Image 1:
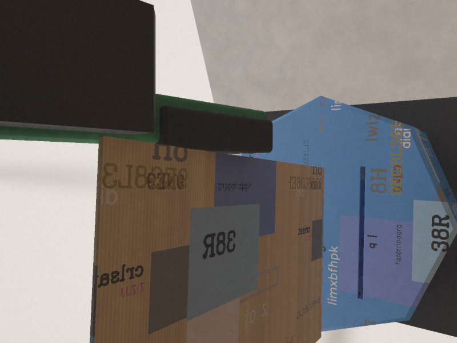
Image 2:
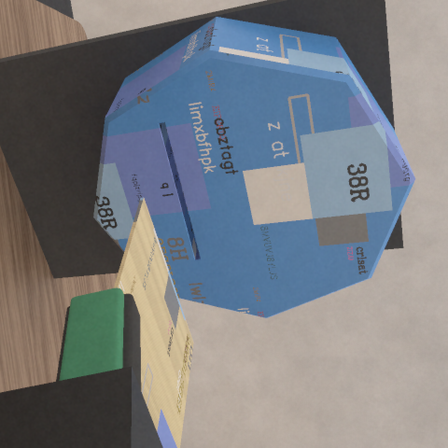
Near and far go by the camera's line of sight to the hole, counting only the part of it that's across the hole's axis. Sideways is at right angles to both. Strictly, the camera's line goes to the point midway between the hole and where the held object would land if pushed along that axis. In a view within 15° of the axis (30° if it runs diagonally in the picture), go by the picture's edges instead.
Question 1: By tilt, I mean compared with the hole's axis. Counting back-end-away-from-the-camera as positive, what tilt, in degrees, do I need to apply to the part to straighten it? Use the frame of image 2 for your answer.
-3 degrees

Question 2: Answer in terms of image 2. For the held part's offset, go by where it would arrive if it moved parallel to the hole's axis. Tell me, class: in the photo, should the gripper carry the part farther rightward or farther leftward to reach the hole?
It should carry it farther leftward.
